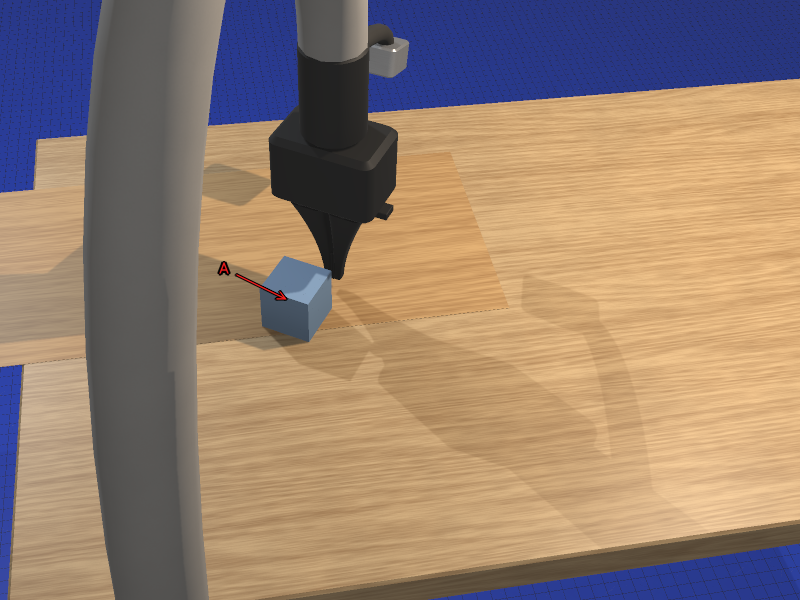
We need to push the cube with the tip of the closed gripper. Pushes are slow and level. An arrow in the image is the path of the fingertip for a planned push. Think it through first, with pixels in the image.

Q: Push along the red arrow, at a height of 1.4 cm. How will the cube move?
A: Center of mass: (296, 298)
Path: (236, 274) to (285, 298)
The line of the push goes through the center of mass.
That leaves almost no lever to turn it.
Answer: It slides along with almost no turn.
